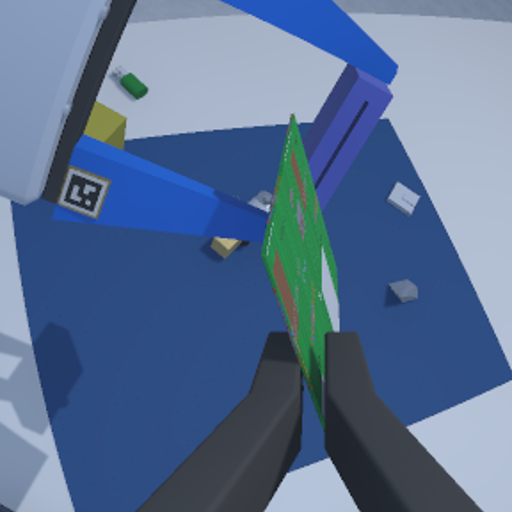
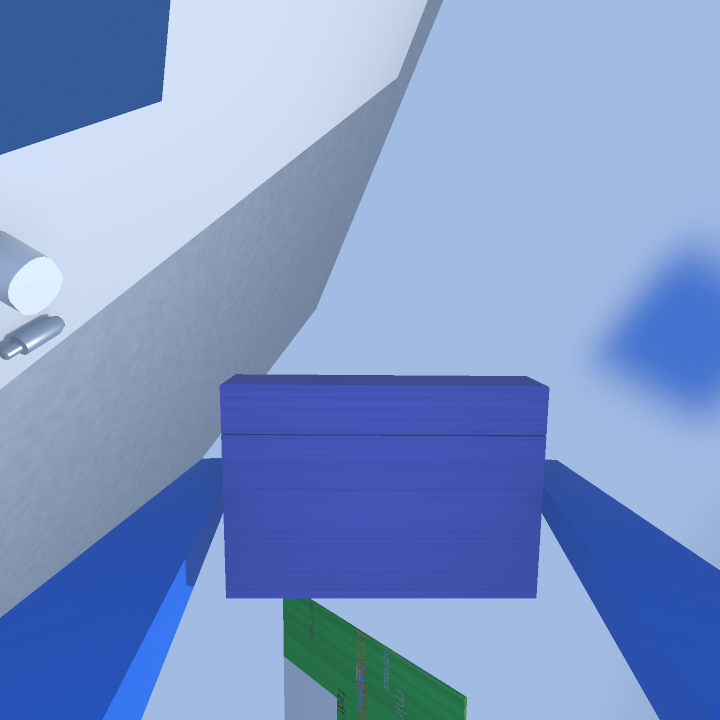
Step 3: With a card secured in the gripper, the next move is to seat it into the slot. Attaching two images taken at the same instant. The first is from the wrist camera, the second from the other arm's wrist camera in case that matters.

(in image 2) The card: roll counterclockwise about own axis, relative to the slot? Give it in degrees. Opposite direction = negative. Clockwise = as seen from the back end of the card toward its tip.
43
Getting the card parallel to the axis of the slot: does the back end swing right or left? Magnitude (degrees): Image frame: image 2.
0°
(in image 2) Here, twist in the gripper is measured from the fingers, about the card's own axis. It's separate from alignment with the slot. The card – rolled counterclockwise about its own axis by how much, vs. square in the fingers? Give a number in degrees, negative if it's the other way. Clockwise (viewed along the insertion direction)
14
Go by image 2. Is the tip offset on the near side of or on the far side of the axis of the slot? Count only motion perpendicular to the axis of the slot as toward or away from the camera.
near side
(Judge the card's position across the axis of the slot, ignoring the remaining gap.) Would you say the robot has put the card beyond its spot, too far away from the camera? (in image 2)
No
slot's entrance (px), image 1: (324, 172)
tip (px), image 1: (315, 195)
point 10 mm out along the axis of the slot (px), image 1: (324, 183)
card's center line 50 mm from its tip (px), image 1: (312, 279)
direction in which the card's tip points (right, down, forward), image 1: [0.00, -0.51, 0.86]
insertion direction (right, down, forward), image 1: [0.00, -0.51, 0.86]
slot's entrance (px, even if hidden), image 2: (380, 581)
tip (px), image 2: (360, 630)
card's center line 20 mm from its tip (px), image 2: (359, 710)
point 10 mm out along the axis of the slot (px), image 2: (379, 622)
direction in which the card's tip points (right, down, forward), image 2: [0.01, -0.99, -0.13]
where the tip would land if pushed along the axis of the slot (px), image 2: (360, 583)
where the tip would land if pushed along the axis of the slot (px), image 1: (315, 182)
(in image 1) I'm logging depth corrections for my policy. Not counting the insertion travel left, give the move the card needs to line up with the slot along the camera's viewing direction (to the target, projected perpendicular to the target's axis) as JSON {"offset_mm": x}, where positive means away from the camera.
{"offset_mm": -4}
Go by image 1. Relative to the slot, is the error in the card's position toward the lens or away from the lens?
Away from the lens
